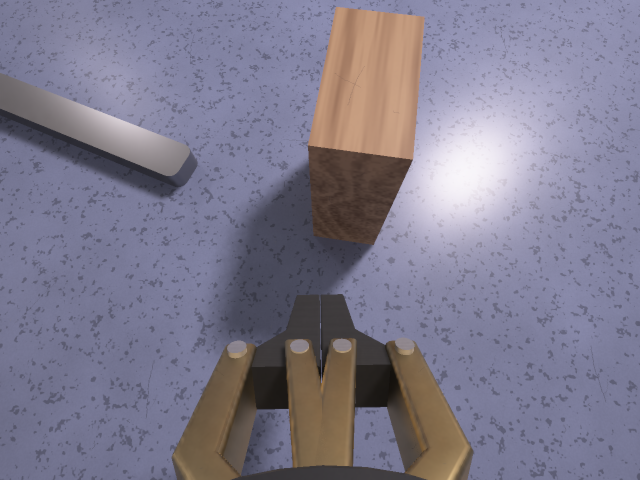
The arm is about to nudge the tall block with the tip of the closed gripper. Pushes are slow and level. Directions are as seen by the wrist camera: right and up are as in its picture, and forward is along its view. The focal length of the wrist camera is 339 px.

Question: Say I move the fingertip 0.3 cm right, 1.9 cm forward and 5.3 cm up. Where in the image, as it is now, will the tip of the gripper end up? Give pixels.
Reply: [327, 163]

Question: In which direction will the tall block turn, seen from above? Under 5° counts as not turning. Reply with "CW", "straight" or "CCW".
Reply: CW

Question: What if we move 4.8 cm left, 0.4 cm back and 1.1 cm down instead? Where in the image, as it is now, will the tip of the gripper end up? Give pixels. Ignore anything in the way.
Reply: [168, 350]

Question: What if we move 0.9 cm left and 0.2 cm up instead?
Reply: [293, 307]

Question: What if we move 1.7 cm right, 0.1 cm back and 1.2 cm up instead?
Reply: [372, 275]

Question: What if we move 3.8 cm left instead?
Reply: [203, 312]

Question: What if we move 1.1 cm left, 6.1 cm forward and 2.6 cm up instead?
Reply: [298, 236]

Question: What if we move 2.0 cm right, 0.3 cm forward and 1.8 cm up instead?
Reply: [378, 258]

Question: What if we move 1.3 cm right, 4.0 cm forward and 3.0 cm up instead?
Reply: [348, 226]
